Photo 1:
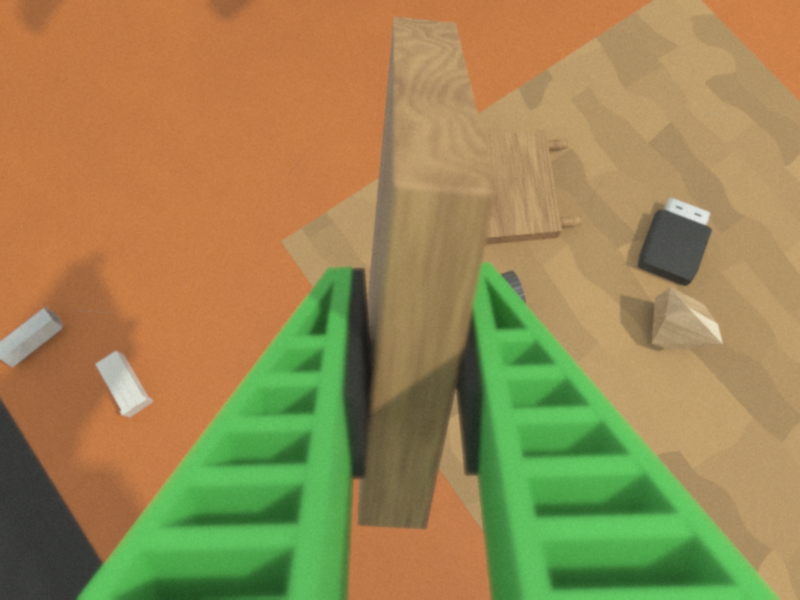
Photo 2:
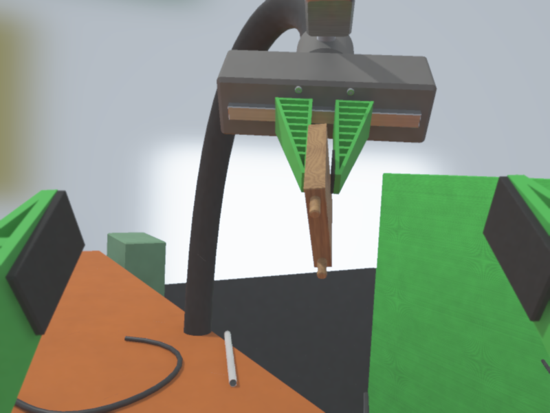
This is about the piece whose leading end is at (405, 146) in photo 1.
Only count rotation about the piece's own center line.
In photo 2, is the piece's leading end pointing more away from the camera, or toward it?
toward
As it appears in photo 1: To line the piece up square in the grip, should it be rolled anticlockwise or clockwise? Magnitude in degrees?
8° anticlockwise
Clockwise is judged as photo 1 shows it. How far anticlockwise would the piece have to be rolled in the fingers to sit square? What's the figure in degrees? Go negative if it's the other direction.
8
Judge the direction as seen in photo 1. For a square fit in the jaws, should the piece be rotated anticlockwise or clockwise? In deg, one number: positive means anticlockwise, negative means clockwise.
8
